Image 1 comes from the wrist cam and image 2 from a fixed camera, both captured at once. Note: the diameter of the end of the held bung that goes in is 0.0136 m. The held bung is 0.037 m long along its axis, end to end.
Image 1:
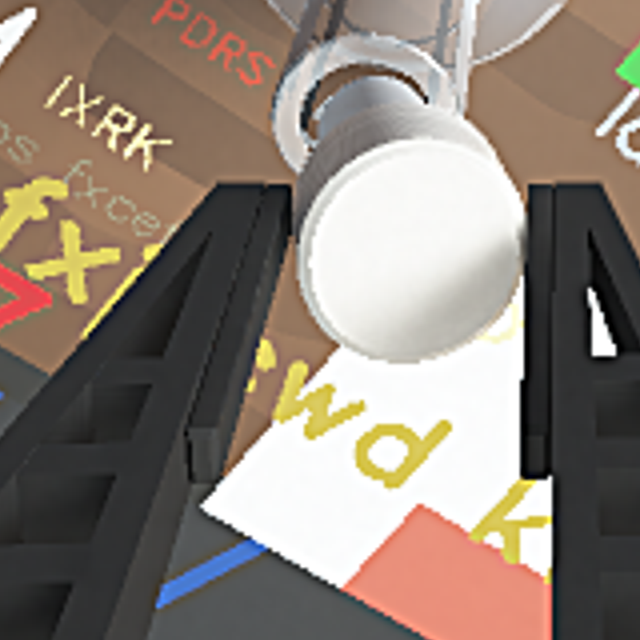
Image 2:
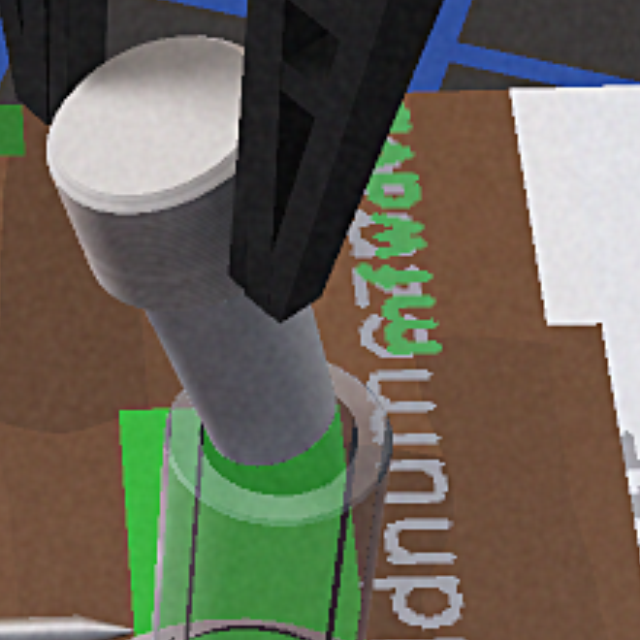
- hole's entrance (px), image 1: [366, 122]
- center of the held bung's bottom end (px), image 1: [374, 130]
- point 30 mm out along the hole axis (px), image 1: [327, 295]
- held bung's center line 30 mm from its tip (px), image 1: [407, 227]
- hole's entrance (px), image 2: [278, 434]
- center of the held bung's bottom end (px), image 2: [271, 414]
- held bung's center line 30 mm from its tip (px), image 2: [180, 176]
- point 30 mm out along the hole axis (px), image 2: [303, 188]
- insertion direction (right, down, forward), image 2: [0.02, 0.54, 0.84]
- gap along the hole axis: 2.0 mm
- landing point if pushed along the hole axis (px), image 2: [270, 429]
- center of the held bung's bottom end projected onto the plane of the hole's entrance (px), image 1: [376, 121]
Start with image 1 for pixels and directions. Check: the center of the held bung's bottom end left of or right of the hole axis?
right
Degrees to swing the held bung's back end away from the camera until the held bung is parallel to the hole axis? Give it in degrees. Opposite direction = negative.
16
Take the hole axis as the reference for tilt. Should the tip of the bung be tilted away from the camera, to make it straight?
No
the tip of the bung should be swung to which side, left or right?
right
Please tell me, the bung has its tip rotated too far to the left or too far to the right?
Too far to the left.
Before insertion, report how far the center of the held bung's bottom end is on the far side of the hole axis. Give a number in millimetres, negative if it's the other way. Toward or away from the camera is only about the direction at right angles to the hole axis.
-0.3
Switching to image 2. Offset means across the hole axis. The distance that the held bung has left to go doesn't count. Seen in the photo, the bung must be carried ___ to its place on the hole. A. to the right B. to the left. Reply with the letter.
A
